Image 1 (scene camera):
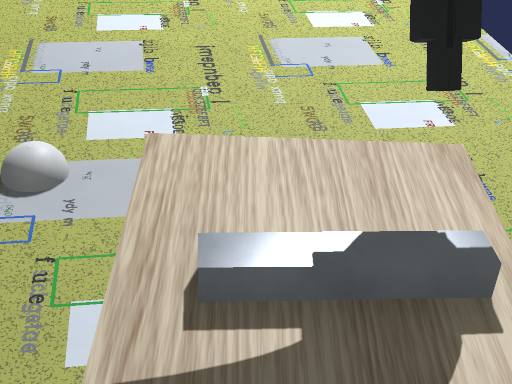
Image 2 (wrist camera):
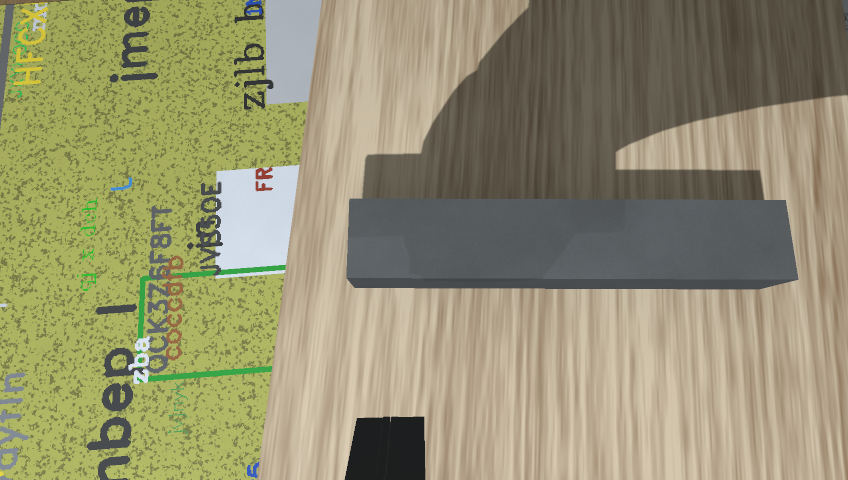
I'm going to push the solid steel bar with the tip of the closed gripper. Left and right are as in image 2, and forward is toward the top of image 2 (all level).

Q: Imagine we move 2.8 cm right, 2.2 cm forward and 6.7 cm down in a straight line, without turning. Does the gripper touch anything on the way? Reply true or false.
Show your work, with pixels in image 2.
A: Path of the gripper's tip: [391, 448] to [478, 361]
Height above the table: 9.6 cm to 2.9 cm
Nothing is in the way.
Answer: false
